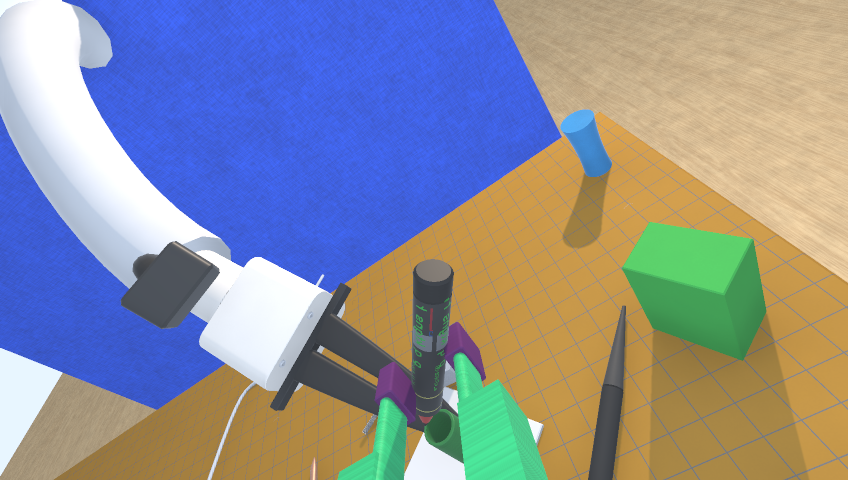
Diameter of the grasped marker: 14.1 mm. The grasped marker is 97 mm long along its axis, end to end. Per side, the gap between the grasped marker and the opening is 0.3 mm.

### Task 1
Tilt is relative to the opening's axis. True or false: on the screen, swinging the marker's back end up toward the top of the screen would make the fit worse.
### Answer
True

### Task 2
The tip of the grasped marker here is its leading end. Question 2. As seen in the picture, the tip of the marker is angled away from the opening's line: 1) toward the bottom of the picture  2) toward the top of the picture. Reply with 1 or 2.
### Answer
1

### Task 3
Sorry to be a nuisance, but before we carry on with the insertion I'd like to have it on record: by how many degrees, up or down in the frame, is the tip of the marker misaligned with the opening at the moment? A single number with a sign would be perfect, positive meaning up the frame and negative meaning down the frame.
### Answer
-27°

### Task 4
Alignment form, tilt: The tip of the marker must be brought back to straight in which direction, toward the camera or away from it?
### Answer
The tip must be brought back 25° toward the camera.

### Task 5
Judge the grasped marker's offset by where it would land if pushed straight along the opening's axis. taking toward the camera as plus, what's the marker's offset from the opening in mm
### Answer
-1.6 mm

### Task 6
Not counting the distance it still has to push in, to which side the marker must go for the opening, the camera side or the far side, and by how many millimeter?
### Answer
To the camera side, 1.6 mm.

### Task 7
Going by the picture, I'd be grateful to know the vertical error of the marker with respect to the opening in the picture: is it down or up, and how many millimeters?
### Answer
Down, 2.3 mm

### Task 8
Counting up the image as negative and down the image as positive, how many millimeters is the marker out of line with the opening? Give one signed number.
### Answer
+2.3 mm

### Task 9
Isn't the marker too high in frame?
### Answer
No
